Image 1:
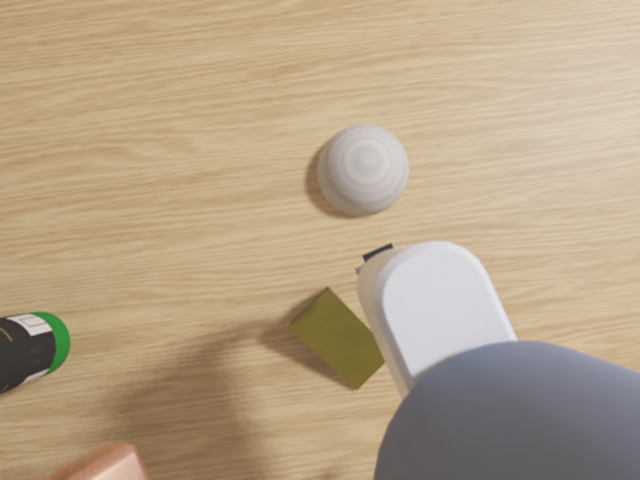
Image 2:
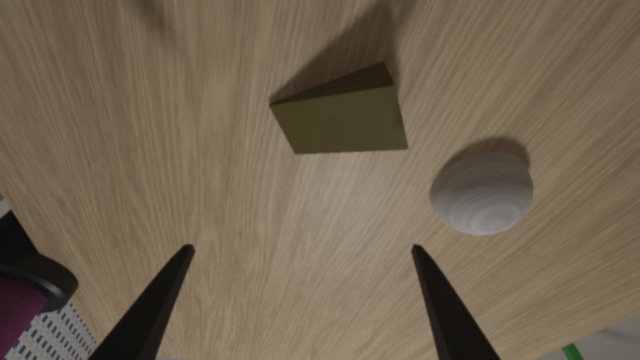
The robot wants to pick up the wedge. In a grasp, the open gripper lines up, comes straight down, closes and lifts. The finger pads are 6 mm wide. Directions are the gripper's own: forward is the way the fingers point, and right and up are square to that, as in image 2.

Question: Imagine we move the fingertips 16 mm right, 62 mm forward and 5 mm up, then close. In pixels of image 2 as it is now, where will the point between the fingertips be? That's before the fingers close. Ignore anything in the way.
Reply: (335, 154)

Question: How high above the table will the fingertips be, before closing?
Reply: 7 mm

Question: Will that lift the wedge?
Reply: No.

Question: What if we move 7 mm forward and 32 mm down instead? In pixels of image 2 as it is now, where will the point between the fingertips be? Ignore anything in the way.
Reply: (306, 273)

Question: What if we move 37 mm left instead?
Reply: (217, 247)

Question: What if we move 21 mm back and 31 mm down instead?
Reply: (303, 328)
